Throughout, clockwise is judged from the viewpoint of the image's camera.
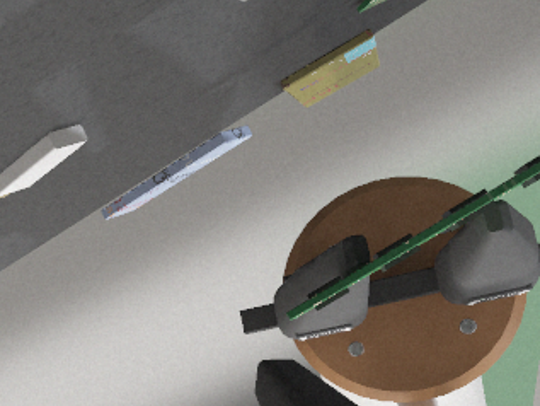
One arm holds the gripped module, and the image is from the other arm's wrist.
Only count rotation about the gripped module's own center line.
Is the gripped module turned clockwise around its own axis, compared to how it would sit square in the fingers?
no
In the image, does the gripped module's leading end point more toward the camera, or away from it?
toward
